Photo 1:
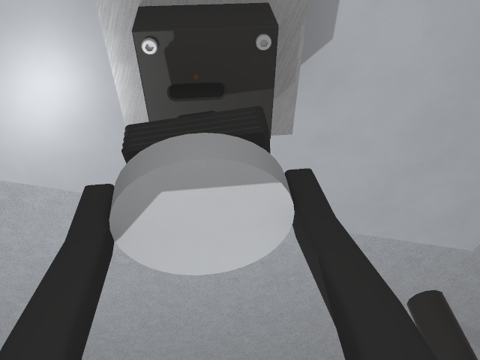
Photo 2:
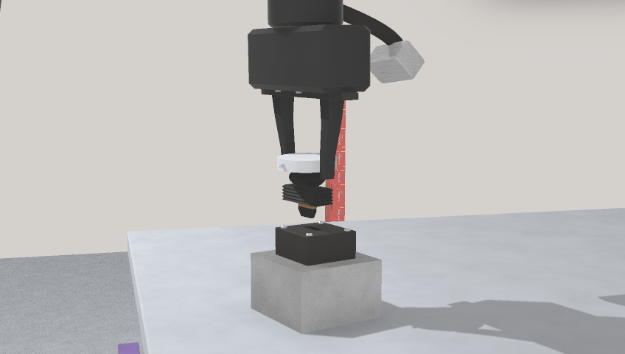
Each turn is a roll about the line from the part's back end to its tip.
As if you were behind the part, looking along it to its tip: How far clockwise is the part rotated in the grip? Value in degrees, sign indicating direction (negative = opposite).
-6
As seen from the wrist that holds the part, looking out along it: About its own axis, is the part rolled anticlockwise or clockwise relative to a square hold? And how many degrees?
6° anticlockwise
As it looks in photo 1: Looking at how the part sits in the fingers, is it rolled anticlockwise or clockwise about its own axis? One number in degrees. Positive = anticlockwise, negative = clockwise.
6
